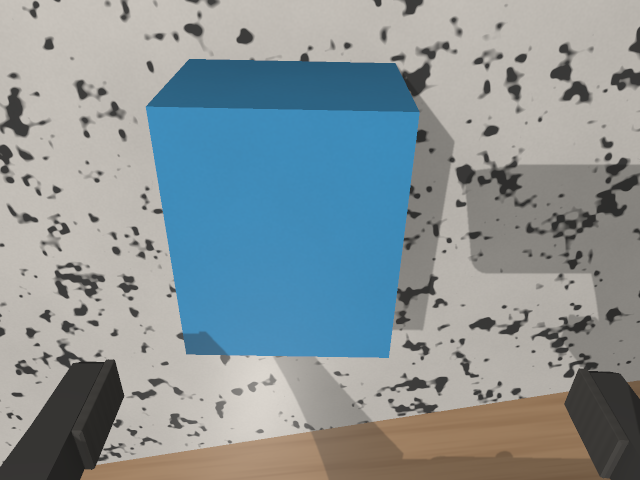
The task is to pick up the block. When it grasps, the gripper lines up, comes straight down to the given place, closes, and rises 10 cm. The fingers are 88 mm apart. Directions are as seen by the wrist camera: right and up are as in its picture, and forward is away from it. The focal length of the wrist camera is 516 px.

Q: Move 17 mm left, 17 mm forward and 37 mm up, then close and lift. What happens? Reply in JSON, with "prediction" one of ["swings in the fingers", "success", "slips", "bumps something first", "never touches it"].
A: {"prediction": "success"}

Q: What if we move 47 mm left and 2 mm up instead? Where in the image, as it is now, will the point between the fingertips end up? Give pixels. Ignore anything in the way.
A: [105, 373]

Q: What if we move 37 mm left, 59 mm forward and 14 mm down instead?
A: [216, 374]

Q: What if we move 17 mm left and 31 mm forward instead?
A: [273, 348]

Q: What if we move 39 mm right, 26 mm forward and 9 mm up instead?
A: [499, 314]

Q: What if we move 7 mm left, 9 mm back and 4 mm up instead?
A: [307, 373]
